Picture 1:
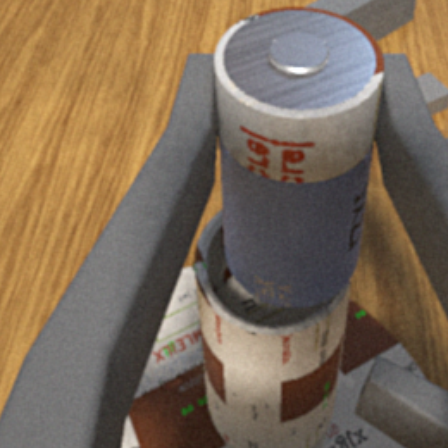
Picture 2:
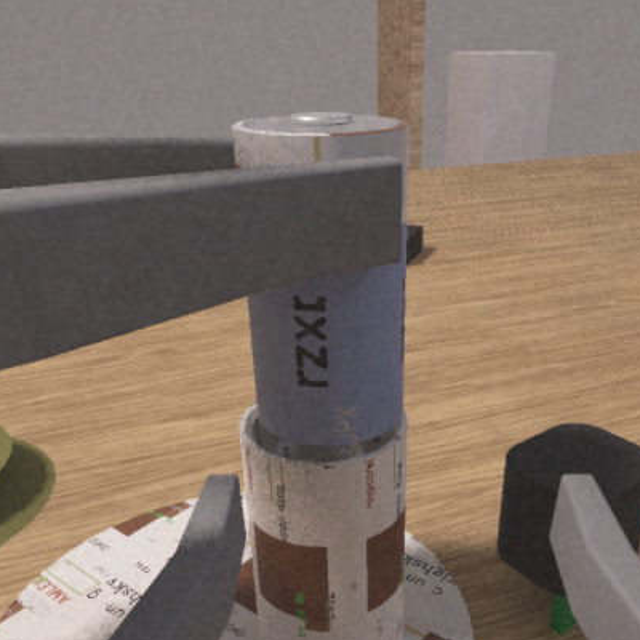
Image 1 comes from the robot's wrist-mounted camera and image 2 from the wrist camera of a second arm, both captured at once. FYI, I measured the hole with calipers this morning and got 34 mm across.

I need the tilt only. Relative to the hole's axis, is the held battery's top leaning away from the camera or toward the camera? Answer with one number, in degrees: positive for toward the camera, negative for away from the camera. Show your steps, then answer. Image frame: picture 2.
Lower end at (330, 410)
50 mm back along its center line: (323, 183)
If it were straight, that would be at (323, 183)
The difference has a component of 0.0 px away from the camera
At about 0.96 px/mm, that's 0.0 / 0.96 = 0.0 mm
Its top leans asin(0.0 / 50) = 0° that way
Final answer: 0
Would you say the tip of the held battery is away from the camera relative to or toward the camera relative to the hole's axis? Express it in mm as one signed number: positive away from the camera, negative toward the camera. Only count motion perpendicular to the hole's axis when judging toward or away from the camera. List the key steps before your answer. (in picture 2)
Picture 2: lower end at (330, 410), hole at (323, 420)
Picture 1: lower end at (291, 244), hole at (273, 256)
Let g be the gap along the axis, d the offset away from picture 2's camera, and s the offset to the right in picture 2
s ≈ 1.7 mm
In picture 2 it looks 2.2 mm out along the axis: 0.88 g + 0.48 d = 2.2
In picture 1 it looks 4.5 mm across the axis (right is positive): -0.94 d + 0.34 s = 4.5
Solving: g = 4.8 mm, d = -4.2 mm
Final answer: -4.2
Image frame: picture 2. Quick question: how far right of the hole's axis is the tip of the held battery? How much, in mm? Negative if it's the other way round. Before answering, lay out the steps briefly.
Lower end at (330, 410), hole at (323, 420)
Gap along the axis ≈ 4.9 mm
Pushed straight in, it lands at (331, 428)
Its miss has a component of 7.3 px right
Scale that way ≈ 4.29 px/mm
Offset = 7.3 / 4.29 = 1.7 mm
Final answer: 1.7
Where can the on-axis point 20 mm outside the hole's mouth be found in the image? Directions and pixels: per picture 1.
(273, 206)
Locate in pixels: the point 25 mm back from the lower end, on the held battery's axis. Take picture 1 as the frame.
(294, 177)
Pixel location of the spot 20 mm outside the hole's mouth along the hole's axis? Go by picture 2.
(320, 341)
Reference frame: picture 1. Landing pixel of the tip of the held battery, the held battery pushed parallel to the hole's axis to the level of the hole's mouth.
(291, 256)
